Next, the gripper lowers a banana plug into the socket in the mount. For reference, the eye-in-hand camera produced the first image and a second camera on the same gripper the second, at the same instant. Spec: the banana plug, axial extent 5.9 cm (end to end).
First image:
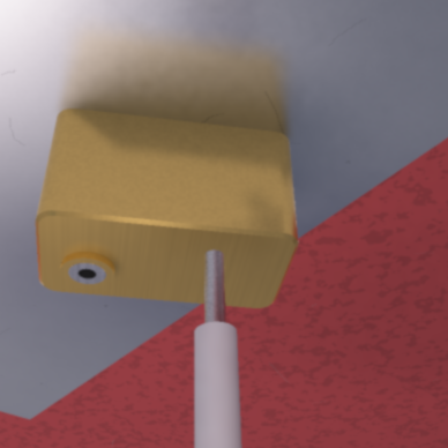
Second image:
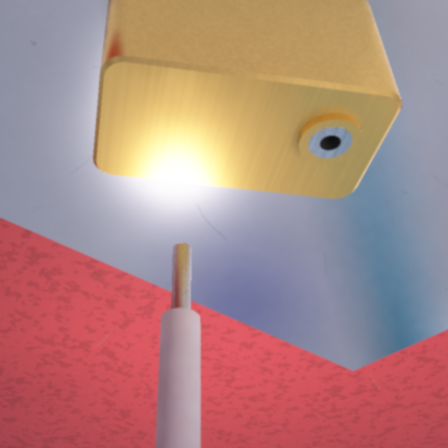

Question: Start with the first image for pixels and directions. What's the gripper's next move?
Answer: Move the banana plug 2.7 cm to the left and 2.5 cm further from the camera. Then slide it straight in.
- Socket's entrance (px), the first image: [87, 273]
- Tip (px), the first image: [213, 253]
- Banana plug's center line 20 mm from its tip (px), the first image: [215, 342]
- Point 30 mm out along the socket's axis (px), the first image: [70, 394]
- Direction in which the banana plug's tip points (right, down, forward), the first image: [-0.02, -0.78, 0.63]
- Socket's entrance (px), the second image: [330, 142]
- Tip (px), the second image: [182, 246]
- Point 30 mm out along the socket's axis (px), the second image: [356, 264]
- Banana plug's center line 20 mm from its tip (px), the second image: [180, 327]
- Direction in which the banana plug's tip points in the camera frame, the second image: [0.02, -0.77, 0.63]
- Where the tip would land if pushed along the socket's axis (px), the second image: [181, 211]
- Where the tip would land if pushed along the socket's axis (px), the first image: [214, 215]
